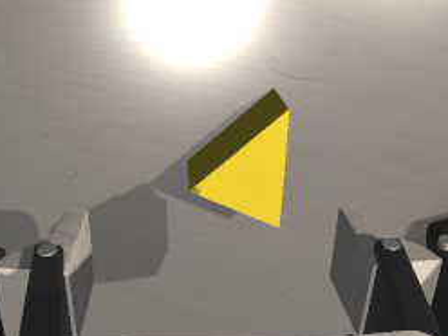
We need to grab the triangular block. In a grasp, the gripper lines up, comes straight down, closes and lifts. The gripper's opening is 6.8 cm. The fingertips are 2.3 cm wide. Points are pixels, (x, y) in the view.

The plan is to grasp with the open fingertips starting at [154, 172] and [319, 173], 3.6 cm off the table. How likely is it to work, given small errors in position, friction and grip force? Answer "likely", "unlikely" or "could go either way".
could go either way
